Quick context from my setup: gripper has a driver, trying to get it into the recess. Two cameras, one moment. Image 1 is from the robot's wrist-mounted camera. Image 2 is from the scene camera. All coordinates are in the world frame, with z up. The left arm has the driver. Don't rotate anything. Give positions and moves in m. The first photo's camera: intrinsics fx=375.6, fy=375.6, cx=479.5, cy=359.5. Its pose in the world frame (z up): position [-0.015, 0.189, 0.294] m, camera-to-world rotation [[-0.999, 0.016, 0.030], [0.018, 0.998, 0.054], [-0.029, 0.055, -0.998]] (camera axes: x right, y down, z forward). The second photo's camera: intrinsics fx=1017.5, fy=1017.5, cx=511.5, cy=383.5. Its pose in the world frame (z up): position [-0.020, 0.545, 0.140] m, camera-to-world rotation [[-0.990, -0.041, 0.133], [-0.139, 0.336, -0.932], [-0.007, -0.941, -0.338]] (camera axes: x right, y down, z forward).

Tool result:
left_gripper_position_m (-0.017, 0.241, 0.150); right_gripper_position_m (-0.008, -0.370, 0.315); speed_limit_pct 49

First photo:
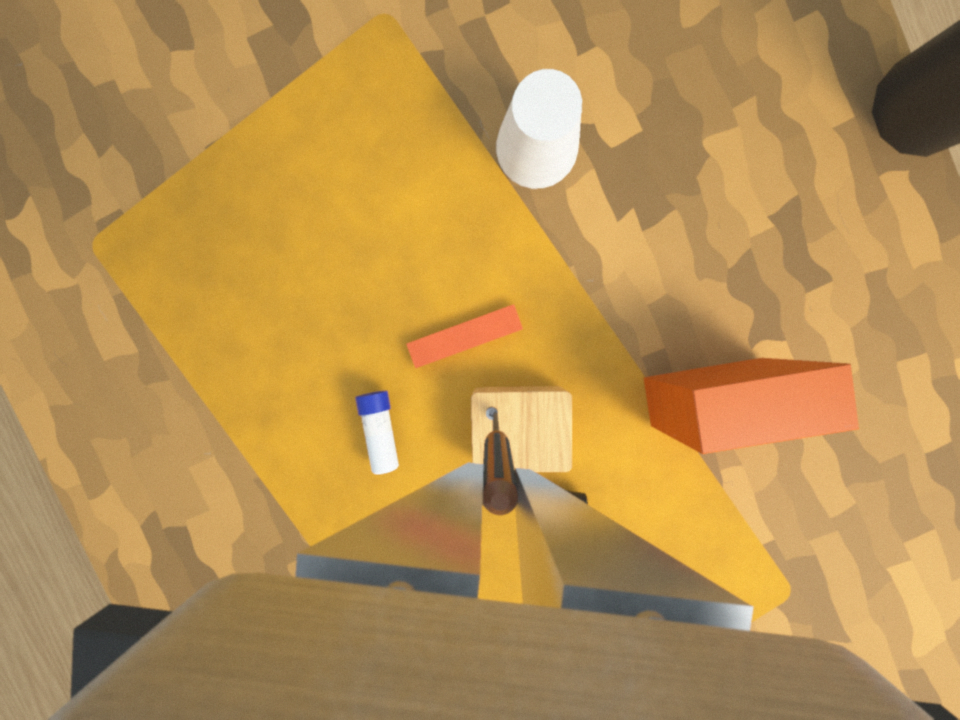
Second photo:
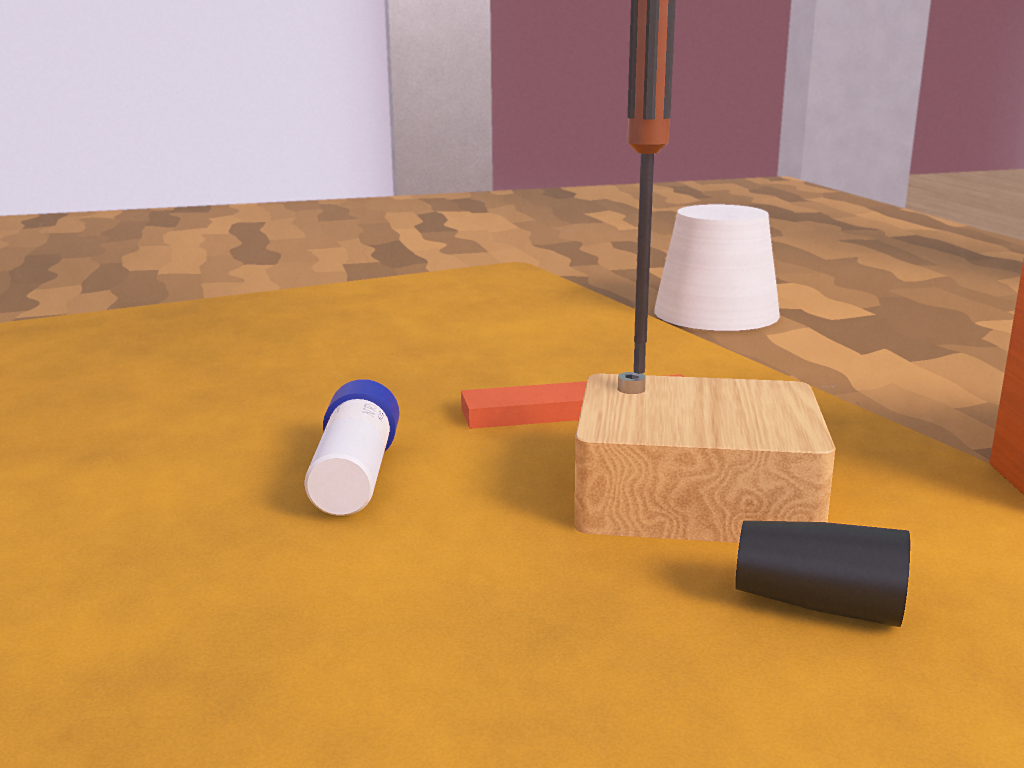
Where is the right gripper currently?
(-0.008, -0.370, 0.315)
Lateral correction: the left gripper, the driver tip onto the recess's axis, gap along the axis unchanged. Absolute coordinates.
(-0.015, 0.241, 0.150)
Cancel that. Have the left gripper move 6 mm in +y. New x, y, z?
(-0.017, 0.247, 0.150)
